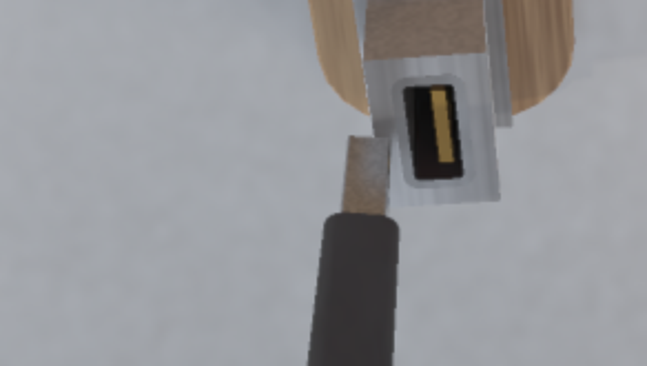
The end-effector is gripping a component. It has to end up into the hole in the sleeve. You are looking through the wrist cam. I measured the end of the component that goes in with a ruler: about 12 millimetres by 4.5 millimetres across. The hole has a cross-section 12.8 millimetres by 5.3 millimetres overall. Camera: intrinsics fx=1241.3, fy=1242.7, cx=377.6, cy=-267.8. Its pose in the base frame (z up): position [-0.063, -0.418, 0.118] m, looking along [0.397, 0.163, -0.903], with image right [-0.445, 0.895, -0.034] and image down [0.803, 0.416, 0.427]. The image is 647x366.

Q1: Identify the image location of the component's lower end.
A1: (368, 178)

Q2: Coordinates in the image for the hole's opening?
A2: (433, 133)

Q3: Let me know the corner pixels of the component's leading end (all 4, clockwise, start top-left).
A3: (347, 133), (391, 136), (387, 221), (345, 218)

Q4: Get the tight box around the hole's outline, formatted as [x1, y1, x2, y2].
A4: [401, 82, 464, 181]

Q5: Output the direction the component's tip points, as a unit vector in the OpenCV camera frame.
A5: [0.06, -0.44, 0.90]

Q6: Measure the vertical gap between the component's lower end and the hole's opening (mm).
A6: 1 mm

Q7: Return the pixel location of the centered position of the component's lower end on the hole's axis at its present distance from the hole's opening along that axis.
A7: (433, 142)

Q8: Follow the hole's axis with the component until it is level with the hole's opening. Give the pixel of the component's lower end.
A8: (368, 168)

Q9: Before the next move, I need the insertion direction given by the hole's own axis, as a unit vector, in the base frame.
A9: [0.00, 0.00, -1.00]

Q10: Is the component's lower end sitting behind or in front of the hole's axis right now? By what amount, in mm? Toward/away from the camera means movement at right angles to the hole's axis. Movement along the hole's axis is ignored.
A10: Behind, 5 mm

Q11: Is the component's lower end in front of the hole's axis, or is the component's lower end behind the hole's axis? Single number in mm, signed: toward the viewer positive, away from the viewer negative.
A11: -5

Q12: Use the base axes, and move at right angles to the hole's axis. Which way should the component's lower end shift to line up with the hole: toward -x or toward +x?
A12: -x

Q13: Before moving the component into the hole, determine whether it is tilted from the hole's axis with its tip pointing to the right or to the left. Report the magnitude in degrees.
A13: Right, 1 deg

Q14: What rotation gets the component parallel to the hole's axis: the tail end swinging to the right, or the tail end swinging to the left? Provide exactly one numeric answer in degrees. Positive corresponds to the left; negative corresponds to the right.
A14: -1

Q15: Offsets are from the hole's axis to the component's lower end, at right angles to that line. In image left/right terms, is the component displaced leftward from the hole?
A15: Yes

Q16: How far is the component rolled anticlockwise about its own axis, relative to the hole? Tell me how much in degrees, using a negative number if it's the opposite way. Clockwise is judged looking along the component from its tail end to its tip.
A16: -8

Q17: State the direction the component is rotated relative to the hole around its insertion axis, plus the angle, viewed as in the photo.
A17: clockwise, 8°

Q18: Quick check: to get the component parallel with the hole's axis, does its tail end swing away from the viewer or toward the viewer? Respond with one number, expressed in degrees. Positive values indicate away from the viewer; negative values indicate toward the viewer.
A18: -1

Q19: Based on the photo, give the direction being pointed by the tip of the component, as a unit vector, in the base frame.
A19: [-0.02, 0.01, -1.00]

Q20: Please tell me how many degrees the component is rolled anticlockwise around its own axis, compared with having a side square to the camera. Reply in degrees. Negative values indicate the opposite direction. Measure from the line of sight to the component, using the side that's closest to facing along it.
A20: 2
